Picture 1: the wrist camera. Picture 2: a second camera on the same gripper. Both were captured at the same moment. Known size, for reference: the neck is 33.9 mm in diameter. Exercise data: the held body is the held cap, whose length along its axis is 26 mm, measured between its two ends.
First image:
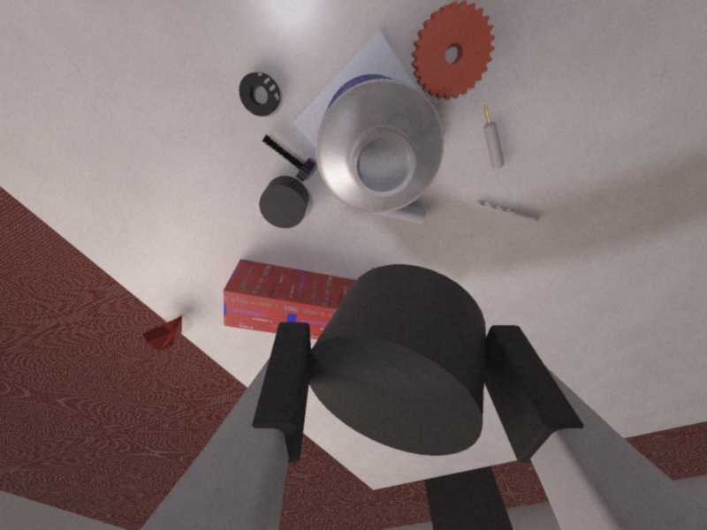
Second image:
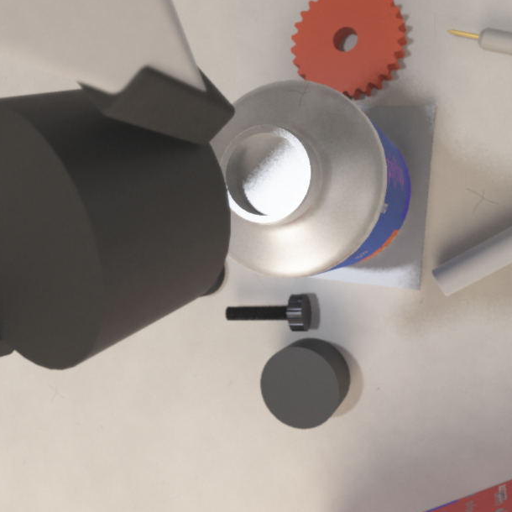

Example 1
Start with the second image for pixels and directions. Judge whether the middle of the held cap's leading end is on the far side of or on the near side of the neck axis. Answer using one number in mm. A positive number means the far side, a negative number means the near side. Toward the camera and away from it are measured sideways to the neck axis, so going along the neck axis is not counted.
-14
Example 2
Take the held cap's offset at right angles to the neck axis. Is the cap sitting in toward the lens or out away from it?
in
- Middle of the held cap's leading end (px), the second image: [143, 199]
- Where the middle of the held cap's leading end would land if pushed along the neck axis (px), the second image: [297, 213]
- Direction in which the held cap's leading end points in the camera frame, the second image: [0.61, -0.29, 0.74]
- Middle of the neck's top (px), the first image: [383, 165]
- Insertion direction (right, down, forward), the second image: [0.39, -0.01, 0.92]
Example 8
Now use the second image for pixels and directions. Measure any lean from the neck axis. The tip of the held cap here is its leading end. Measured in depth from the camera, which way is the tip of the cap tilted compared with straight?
Toward the camera
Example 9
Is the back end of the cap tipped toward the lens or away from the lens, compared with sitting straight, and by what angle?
Away from the lens, 13°
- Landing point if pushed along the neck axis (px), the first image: [380, 198]
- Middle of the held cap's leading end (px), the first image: [410, 321]
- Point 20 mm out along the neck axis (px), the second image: [240, 168]
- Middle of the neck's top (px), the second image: [263, 174]
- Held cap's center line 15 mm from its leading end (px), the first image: [397, 362]
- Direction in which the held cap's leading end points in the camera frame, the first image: [0.37, -0.54, 0.76]
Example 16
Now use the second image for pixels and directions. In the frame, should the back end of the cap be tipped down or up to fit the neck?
up
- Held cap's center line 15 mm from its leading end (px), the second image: [73, 222]
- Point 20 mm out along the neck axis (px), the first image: [388, 178]
